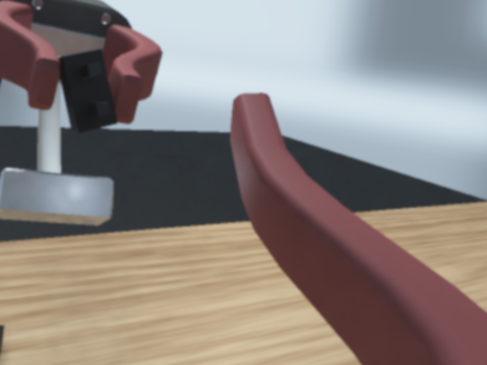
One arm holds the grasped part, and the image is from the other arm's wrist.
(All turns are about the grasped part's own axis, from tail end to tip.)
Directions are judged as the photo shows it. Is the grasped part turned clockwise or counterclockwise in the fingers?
Counterclockwise

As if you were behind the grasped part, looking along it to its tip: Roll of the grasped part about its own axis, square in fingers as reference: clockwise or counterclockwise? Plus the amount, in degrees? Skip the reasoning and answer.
Clockwise, 23 deg
